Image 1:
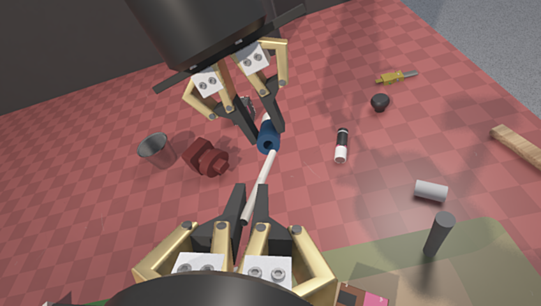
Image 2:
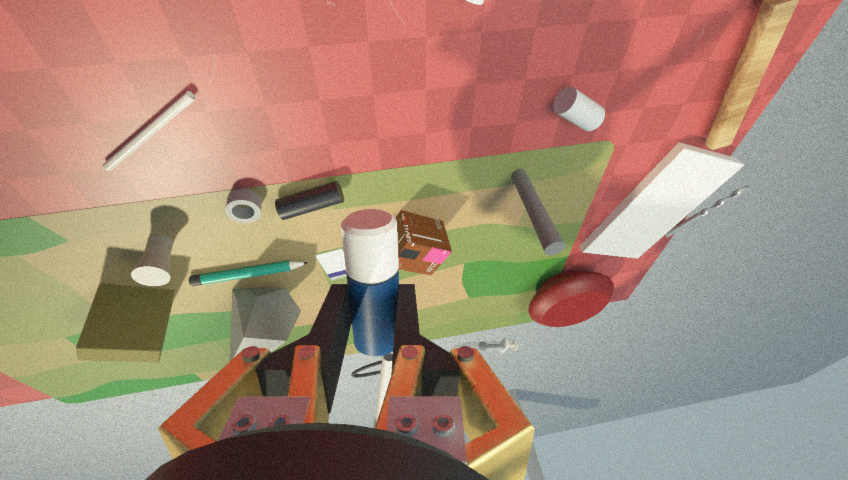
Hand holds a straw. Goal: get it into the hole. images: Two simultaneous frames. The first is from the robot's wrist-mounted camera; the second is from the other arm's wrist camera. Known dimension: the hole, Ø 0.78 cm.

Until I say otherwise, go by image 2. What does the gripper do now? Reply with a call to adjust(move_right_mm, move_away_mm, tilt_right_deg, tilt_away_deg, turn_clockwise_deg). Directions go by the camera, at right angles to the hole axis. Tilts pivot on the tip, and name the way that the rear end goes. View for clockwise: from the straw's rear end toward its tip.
adjust(-3.9, -1.5, 9, 2, 0)
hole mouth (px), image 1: (268, 145)
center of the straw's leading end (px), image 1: (272, 152)
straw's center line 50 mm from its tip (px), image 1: (254, 195)
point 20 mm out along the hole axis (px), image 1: (266, 158)
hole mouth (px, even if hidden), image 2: (377, 339)
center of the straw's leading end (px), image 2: (388, 357)
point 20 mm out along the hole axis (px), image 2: (380, 376)
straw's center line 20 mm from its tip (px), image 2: (383, 393)
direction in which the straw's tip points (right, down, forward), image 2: [0.14, -0.89, -0.43]
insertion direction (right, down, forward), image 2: [0.00, -0.87, -0.49]
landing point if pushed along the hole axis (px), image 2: (387, 335)
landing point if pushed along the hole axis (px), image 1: (273, 145)
